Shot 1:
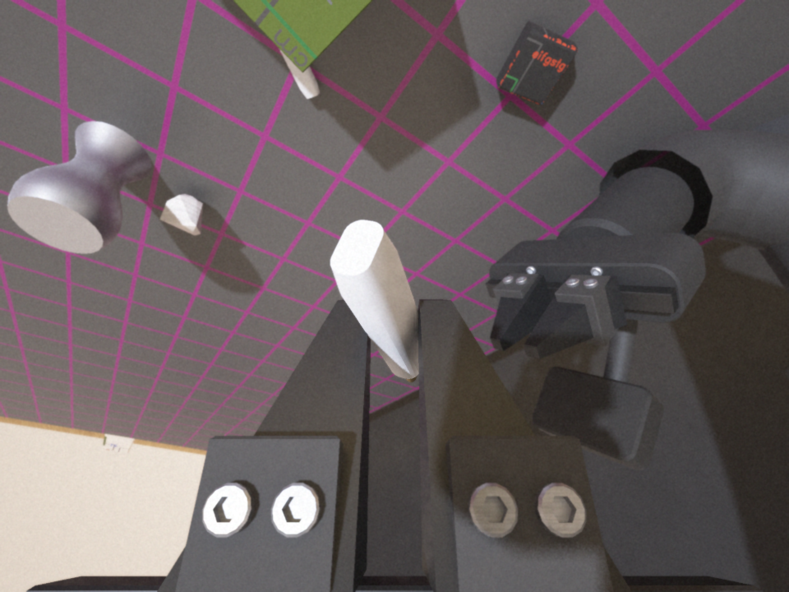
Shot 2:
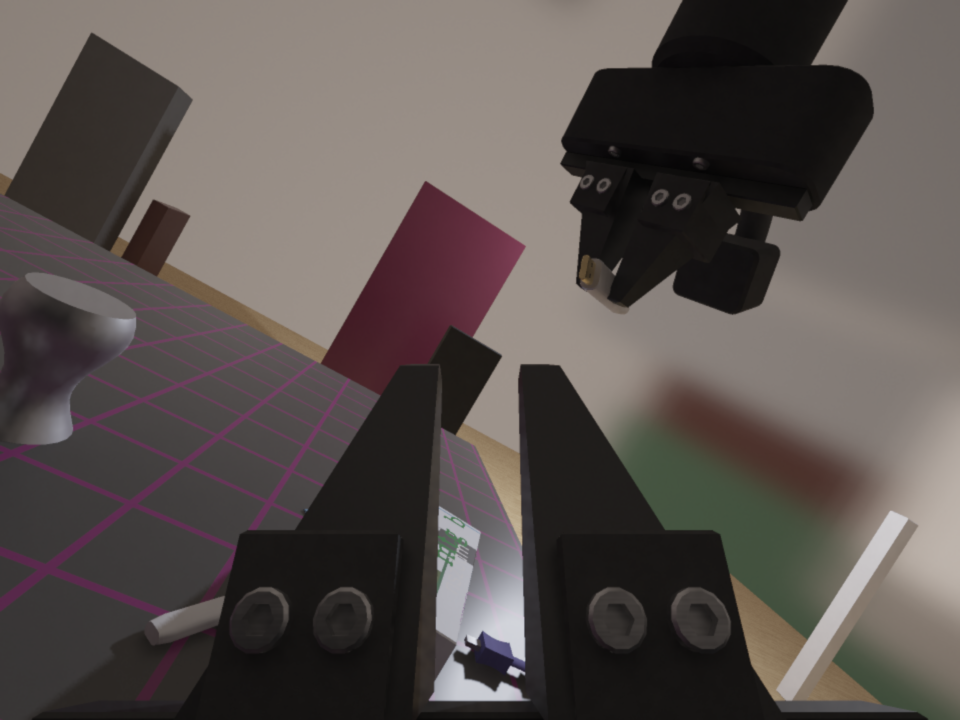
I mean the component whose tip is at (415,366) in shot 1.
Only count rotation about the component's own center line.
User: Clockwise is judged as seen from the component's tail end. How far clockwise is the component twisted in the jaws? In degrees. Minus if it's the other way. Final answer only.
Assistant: 19.9
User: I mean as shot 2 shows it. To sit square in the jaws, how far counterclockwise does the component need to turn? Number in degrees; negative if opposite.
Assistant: -19.9
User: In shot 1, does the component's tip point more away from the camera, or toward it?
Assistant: Away
